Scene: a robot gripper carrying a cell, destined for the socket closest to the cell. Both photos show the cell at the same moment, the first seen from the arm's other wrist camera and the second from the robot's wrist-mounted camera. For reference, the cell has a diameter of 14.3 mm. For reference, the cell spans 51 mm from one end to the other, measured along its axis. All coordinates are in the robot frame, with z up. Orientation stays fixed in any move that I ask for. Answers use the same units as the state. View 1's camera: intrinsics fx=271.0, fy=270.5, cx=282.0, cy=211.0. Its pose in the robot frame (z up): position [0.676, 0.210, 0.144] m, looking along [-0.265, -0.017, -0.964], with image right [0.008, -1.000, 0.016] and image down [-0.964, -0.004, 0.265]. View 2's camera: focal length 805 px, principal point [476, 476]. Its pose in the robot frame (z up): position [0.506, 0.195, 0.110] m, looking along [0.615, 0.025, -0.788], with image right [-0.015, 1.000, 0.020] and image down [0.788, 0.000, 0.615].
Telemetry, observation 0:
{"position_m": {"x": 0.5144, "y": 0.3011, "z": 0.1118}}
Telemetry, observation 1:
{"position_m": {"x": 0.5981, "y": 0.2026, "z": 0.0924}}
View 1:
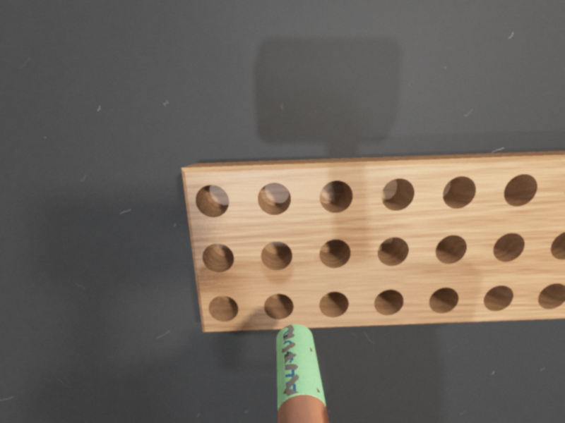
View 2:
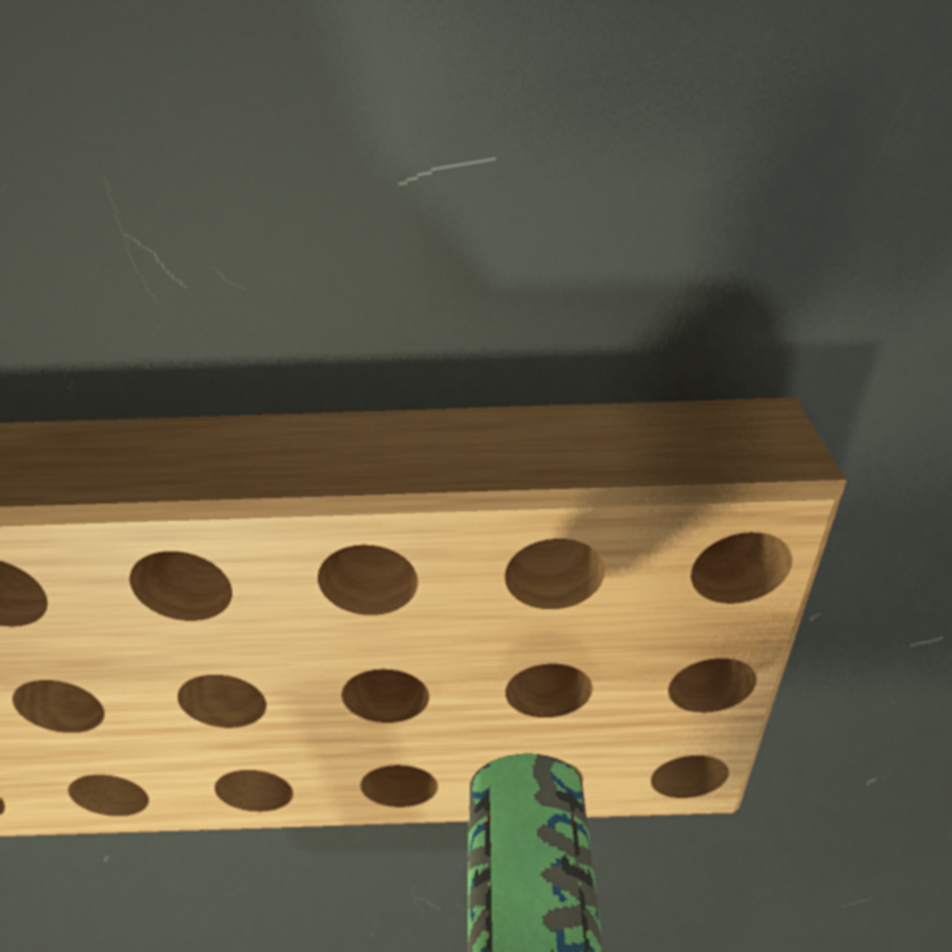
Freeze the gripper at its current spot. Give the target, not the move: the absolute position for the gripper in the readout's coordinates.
{"x": 0.5981, "y": 0.2026, "z": 0.0924}

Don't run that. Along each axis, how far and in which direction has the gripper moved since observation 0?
{"x": 0.0837, "y": -0.0985, "z": -0.0194}
